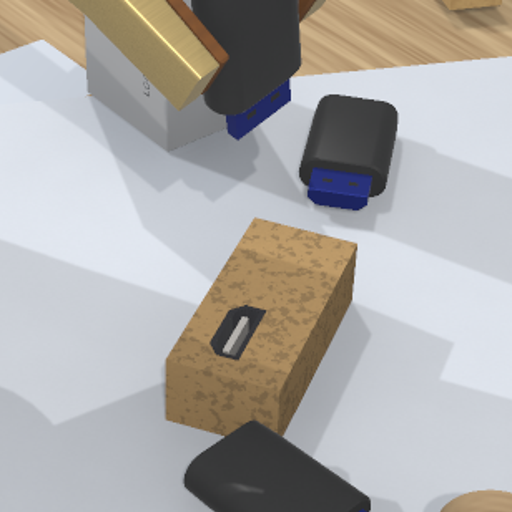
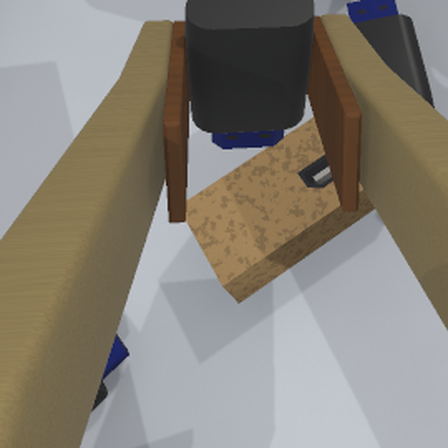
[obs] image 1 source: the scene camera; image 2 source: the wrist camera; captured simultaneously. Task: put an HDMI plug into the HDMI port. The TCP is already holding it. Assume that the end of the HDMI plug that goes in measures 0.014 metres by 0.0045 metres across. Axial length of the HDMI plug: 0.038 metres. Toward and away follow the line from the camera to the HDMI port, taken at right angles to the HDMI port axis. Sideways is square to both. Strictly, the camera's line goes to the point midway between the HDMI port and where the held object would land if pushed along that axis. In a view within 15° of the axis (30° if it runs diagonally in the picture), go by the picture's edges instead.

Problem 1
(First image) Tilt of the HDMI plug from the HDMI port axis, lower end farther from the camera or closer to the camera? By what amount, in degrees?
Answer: 14° farther
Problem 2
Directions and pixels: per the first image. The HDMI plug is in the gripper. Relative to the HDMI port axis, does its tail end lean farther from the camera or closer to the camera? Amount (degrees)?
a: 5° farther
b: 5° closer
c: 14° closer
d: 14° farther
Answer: c
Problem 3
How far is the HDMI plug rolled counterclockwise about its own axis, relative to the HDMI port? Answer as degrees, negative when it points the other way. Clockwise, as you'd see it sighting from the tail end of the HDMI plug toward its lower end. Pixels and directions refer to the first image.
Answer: -26
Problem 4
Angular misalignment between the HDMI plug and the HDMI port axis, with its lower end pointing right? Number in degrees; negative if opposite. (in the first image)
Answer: 6
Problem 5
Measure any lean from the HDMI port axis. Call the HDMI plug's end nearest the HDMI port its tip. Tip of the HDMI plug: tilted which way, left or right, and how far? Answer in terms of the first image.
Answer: 6° to the right
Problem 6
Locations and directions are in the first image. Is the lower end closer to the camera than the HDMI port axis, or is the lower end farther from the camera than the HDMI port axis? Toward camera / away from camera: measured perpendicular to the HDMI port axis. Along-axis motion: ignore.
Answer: Farther
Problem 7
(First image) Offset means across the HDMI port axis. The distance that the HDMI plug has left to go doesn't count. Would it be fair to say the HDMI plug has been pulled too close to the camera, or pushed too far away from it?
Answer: pushed
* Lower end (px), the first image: x=256, y=115
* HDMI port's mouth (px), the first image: x=236, y=330
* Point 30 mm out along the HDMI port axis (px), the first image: x=240, y=207
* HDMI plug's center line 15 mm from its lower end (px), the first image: x=251, y=57
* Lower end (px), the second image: x=247, y=138
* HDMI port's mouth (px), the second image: x=333, y=164
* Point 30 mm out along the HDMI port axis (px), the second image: x=313, y=108
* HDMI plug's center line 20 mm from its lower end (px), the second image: x=249, y=76
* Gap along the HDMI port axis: 40.2 mm
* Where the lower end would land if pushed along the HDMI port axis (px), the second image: x=286, y=210
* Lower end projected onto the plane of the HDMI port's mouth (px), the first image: x=249, y=282
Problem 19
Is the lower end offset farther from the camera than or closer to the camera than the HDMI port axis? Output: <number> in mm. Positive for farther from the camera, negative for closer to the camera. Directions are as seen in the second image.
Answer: -5.7
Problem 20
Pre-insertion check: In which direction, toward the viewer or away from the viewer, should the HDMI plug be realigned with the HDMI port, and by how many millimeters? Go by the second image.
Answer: Away from the viewer, 5.7 mm
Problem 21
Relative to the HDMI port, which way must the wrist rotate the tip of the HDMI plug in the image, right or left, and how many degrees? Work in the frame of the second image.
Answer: Right, 15 degrees
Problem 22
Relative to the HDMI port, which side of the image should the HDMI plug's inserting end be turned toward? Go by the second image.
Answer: Right
